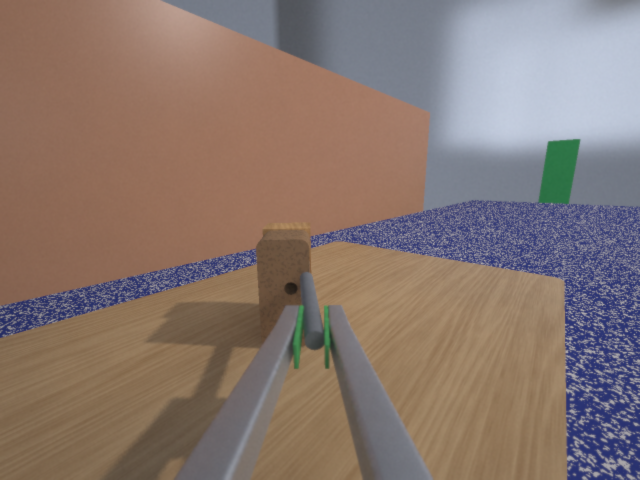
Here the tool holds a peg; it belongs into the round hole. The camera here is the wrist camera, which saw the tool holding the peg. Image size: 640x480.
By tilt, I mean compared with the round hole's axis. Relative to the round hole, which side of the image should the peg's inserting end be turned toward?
Right

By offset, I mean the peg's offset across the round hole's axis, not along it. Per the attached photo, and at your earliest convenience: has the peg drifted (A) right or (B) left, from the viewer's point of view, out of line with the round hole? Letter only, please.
A

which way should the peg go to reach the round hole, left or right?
left

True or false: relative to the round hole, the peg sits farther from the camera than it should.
False

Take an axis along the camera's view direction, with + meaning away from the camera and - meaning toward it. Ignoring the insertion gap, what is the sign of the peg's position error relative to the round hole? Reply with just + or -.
-

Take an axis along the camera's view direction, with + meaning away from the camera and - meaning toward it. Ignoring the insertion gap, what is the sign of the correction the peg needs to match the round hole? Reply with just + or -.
+
